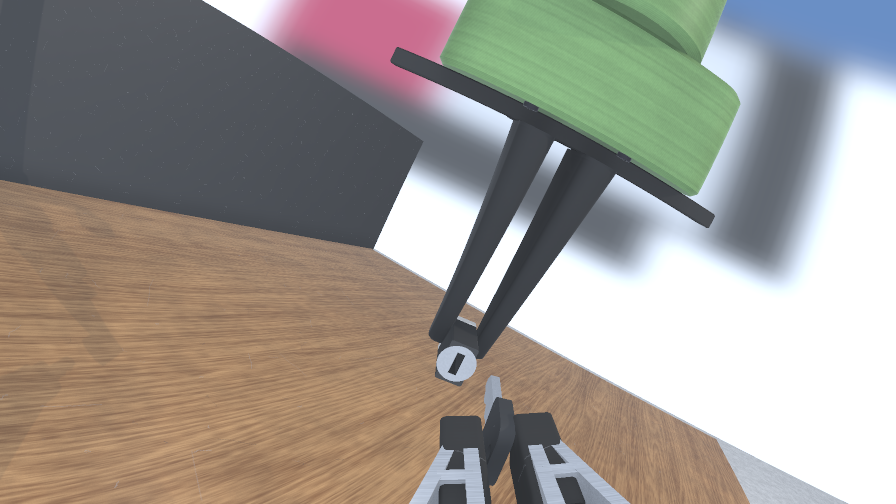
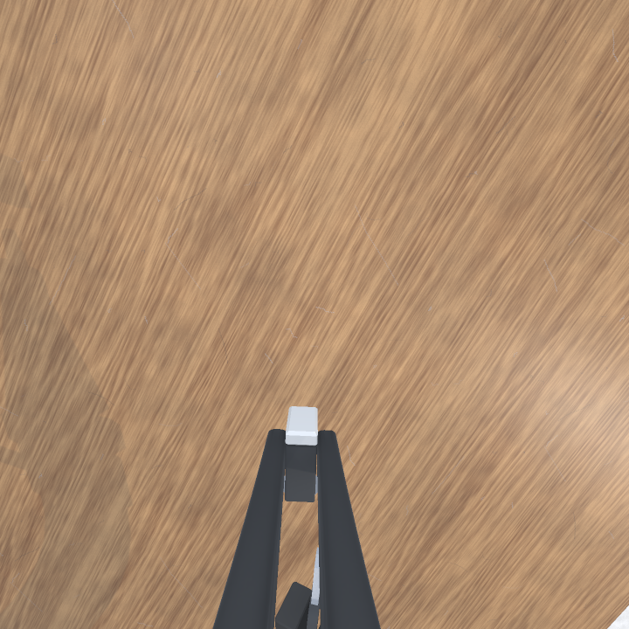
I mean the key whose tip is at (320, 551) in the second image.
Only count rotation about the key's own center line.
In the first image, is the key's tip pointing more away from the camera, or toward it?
Away

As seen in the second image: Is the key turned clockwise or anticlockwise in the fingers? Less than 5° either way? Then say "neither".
Anticlockwise

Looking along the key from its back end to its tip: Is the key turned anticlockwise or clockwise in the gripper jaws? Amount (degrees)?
16° clockwise

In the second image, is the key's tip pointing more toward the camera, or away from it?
Toward
